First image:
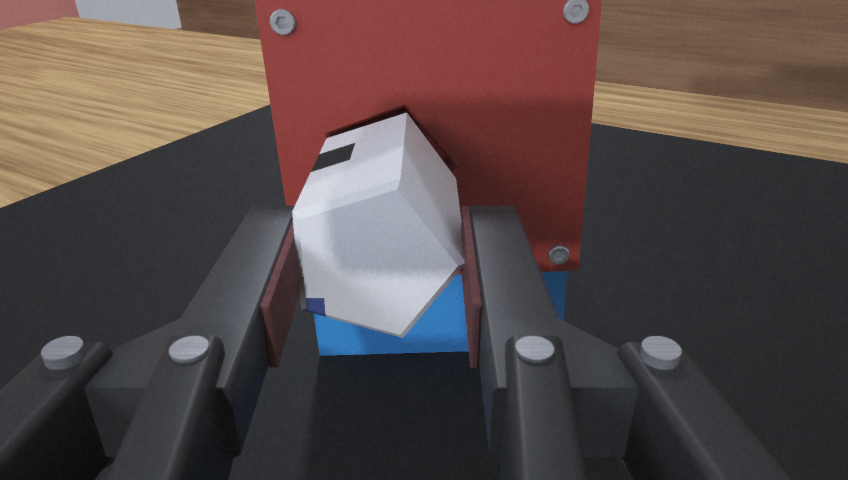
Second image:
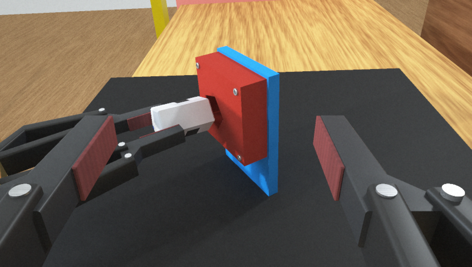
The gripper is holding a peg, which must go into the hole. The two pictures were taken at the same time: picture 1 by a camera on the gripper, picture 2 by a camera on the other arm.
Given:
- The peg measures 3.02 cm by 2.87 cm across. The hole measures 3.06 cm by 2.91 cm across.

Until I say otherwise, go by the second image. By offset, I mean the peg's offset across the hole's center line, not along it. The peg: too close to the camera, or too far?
Too close
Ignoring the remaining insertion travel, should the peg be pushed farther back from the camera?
Yes.
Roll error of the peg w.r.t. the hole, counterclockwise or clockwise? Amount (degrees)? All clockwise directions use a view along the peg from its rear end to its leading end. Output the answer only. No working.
2° clockwise
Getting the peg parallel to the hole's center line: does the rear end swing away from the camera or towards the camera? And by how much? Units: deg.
2° away
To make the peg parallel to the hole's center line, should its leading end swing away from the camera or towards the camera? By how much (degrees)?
2° towards
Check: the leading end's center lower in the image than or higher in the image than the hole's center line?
Higher
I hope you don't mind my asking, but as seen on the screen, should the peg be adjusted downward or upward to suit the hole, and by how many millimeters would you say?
Downward, 1 mm
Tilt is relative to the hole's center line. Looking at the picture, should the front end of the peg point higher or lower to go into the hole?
higher
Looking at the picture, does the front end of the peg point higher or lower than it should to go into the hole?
lower
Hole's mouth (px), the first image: (387, 170)
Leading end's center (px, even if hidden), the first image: (386, 176)
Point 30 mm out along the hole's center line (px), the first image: (380, 230)
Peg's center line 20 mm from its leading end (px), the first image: (380, 210)
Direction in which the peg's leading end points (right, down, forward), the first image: [0.00, -0.42, 0.91]
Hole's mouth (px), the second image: (213, 111)
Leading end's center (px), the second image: (206, 111)
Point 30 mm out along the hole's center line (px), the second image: (181, 121)
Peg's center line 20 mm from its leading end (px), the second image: (185, 117)
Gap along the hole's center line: 6 mm
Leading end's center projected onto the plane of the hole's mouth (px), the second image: (213, 109)
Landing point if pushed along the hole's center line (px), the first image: (387, 165)
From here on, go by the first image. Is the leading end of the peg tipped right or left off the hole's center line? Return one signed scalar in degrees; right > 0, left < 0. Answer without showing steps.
1
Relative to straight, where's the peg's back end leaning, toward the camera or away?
It's leaning toward the camera.
